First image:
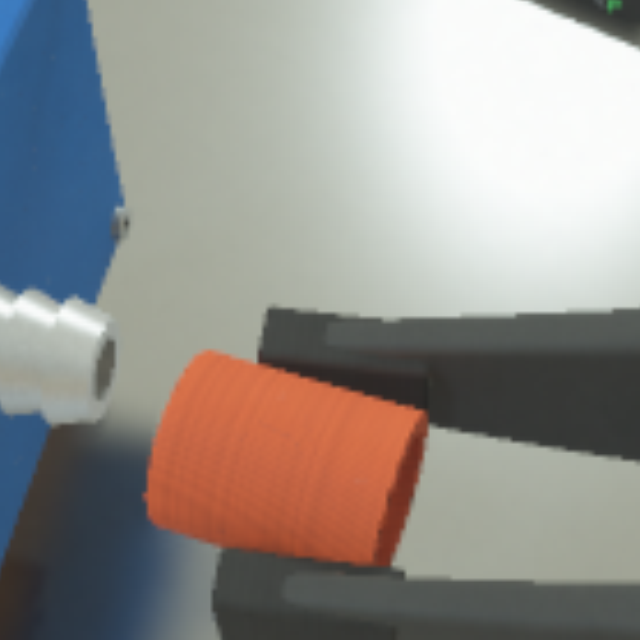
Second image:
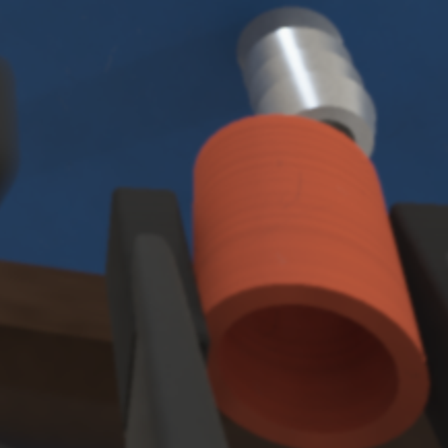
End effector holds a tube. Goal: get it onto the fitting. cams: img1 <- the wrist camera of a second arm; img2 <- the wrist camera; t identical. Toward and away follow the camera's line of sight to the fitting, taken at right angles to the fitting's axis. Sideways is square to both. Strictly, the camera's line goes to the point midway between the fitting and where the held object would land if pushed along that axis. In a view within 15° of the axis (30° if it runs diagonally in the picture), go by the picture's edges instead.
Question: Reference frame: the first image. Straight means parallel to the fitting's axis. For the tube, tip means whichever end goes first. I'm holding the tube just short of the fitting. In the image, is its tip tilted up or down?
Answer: Up

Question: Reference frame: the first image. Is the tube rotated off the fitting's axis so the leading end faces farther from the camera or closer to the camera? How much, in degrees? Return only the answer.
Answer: farther, 3.6 degrees

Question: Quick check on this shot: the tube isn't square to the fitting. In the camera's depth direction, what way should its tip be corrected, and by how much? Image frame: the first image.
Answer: Toward the camera, 3.6°

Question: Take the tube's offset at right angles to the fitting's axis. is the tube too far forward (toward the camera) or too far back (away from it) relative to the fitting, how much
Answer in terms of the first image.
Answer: too far forward, 6 mm

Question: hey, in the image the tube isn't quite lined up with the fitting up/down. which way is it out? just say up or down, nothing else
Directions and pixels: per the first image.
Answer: down
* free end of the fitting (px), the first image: (104, 369)
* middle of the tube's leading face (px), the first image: (182, 437)
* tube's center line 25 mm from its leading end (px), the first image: (380, 497)
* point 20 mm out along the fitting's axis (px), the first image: (257, 399)
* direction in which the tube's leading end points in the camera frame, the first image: [-0.96, -0.22, 0.19]
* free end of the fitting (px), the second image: (324, 143)
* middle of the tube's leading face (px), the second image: (283, 185)
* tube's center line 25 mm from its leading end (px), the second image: (303, 350)
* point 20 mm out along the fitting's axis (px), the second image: (366, 252)
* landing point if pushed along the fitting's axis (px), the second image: (264, 121)
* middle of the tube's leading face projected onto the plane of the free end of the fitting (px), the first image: (81, 416)

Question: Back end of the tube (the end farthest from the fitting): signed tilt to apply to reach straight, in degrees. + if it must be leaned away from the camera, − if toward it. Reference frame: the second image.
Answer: 3.2°

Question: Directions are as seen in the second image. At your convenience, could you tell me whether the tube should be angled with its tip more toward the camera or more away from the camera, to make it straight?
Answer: Toward
